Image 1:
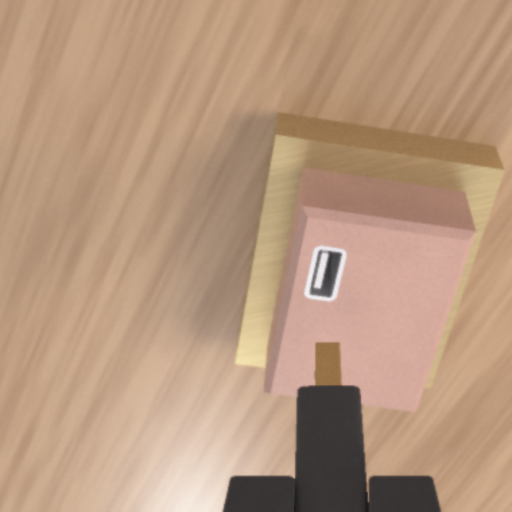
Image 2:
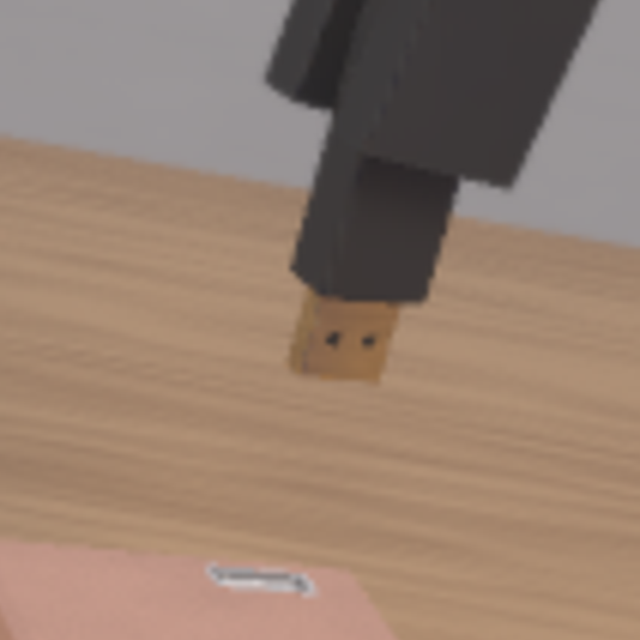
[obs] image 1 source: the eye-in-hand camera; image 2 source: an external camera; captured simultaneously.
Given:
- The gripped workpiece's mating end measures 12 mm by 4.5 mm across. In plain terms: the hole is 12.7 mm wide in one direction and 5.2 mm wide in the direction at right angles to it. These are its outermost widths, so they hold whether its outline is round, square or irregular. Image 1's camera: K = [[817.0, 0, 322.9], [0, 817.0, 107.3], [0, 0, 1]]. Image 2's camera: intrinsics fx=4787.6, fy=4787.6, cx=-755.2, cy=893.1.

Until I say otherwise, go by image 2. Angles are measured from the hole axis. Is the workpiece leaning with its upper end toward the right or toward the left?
Its upper end is leaning toward the right.
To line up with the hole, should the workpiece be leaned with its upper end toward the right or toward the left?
Its upper end should be leaned toward the left.
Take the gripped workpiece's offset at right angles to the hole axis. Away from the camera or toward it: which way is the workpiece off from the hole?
away
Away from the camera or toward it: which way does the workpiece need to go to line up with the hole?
toward
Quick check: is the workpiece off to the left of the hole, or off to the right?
It's off to the right.
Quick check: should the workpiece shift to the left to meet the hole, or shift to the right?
It should shift to the left.
